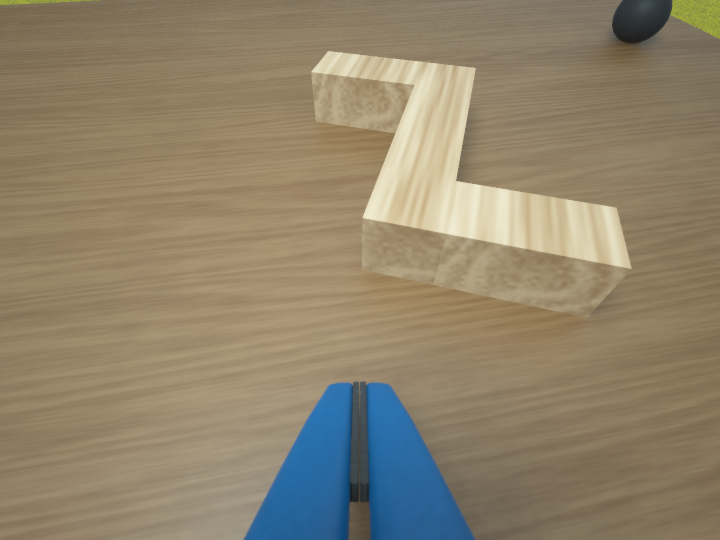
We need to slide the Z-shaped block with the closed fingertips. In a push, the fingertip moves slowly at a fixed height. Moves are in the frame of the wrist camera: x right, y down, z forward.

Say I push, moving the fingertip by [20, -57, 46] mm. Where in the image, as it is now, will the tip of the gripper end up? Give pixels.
[409, 206]

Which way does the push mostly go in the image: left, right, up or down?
up

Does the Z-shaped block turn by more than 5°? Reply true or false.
false

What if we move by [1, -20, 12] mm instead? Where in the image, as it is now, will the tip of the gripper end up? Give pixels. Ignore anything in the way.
[362, 308]
